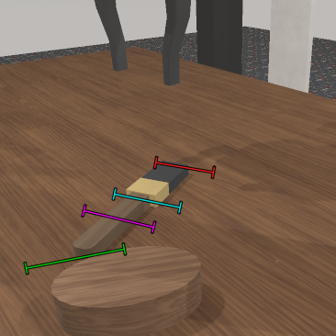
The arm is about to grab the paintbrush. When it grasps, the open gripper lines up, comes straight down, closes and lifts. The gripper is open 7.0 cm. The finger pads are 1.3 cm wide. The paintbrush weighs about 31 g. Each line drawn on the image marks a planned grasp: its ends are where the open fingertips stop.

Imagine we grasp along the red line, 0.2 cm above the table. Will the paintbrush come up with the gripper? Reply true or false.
false
